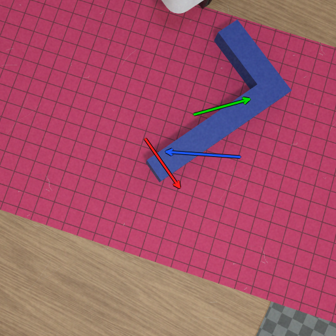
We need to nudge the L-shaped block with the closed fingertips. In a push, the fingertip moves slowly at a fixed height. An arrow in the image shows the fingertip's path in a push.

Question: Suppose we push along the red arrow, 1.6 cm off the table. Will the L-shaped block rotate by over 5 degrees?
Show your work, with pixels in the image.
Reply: The push goes from (145, 139) to (179, 187).
In the image, it goes mostly down.
The center of mass is at (225, 105).
The push's line passes left of the center of mass.
Pushing down, left of the center of mass, turns it counterclockwise.
Answer: Yes
